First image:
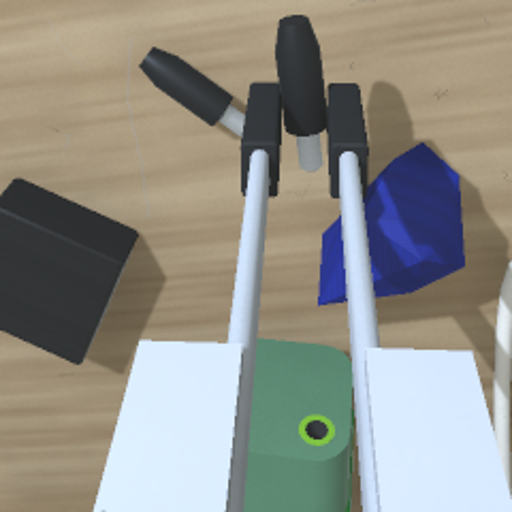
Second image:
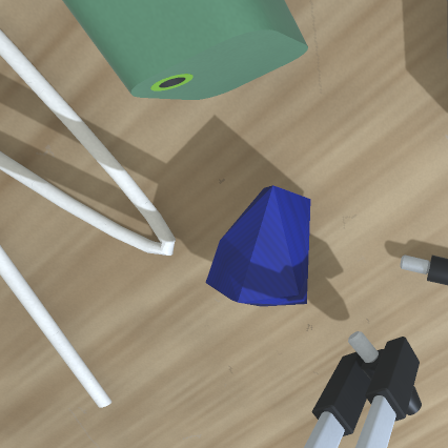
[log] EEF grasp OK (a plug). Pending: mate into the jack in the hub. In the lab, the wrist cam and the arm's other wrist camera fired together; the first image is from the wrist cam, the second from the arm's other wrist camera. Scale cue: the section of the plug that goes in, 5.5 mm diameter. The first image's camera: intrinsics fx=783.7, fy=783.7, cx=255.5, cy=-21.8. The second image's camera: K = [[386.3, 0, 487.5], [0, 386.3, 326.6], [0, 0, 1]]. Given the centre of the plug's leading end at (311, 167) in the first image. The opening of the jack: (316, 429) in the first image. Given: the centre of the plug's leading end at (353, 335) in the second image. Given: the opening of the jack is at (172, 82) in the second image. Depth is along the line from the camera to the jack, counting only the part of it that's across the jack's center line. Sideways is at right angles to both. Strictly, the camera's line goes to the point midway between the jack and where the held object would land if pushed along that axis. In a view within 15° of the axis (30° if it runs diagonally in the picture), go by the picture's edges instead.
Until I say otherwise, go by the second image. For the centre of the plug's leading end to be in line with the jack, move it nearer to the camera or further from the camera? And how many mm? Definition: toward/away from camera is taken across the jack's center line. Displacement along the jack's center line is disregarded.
nearer, 1.0 mm

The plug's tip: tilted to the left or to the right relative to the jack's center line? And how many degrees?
left, 6 degrees

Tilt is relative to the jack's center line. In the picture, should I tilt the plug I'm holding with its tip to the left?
No
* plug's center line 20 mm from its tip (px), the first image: (302, 89)
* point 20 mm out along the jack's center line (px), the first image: (317, 368)
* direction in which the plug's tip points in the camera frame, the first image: [0.13, 0.95, 0.29]
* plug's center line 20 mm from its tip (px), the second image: (388, 377)
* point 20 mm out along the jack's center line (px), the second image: (230, 168)
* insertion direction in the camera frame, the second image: [-0.35, -0.80, -0.48]
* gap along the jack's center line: 76.5 mm
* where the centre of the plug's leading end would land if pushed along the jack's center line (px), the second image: (184, 79)
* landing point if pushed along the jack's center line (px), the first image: (309, 422)

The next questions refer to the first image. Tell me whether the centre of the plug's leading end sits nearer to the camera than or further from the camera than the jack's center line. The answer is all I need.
further

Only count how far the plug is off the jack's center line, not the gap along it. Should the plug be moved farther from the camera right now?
No
